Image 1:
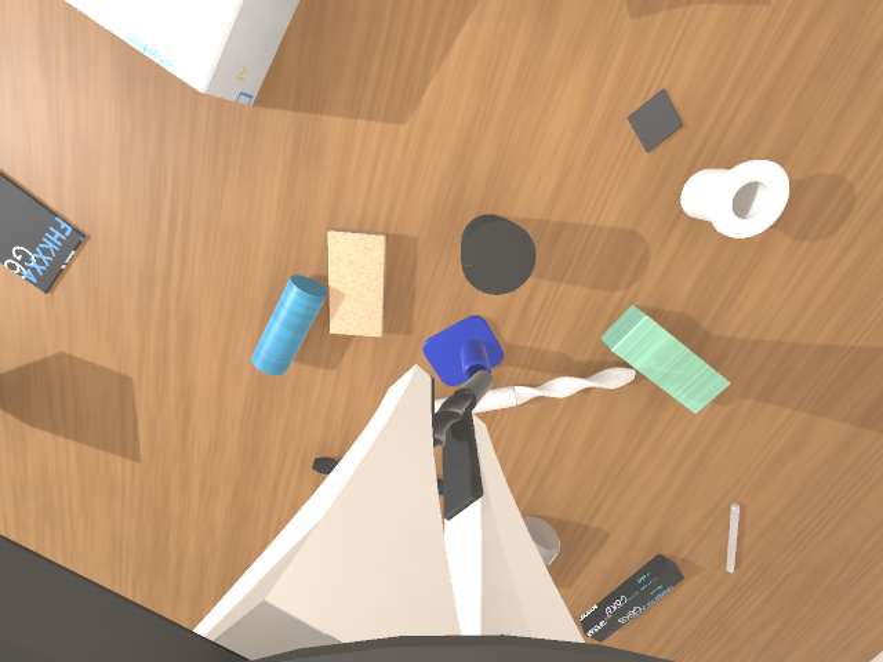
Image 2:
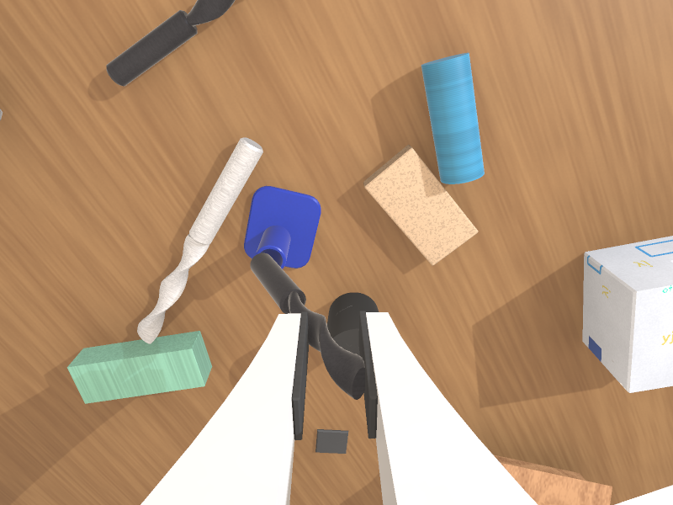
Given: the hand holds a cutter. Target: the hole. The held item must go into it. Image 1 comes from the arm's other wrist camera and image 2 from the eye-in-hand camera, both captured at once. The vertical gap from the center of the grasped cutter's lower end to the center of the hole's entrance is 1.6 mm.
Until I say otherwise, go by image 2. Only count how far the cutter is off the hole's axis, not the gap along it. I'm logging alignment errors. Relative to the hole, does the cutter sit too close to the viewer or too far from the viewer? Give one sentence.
It sits too far from the viewer.
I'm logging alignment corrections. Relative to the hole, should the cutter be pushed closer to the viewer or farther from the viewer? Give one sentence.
It should be pushed closer to the viewer.
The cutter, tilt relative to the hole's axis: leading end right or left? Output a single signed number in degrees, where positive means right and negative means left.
-22.9
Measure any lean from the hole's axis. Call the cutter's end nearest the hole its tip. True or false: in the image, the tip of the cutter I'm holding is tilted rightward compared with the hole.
False
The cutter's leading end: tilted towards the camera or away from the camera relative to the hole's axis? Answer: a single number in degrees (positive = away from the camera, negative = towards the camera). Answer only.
10.1
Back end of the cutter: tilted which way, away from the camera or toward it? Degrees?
Toward the camera, 10.1°
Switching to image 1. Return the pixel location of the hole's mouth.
(477, 373)
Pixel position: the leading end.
(483, 380)
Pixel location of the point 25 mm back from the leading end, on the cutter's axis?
(470, 394)
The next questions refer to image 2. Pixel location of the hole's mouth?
(270, 260)
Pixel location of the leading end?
(260, 263)
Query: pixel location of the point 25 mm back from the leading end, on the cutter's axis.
(283, 290)
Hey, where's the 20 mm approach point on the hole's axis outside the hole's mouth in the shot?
(263, 284)
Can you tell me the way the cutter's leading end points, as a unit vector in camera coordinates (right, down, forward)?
[-0.44, -0.33, 0.84]
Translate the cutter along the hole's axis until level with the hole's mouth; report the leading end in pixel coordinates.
(261, 261)
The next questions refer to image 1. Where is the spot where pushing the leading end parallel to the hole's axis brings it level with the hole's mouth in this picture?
(483, 378)
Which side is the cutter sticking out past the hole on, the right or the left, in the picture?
right
